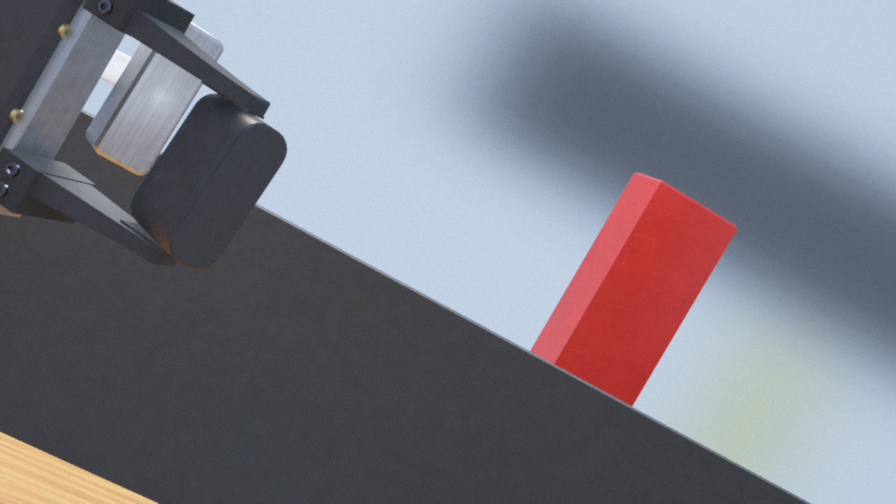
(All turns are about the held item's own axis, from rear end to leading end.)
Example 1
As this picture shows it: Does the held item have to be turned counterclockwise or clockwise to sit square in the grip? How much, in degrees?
5° counterclockwise
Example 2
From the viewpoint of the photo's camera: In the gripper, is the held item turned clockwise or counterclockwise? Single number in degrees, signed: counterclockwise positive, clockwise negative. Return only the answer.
-5
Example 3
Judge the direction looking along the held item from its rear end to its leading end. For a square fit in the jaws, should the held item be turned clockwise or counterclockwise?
Clockwise
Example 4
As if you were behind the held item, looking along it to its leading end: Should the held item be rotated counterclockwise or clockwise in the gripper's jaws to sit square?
Clockwise
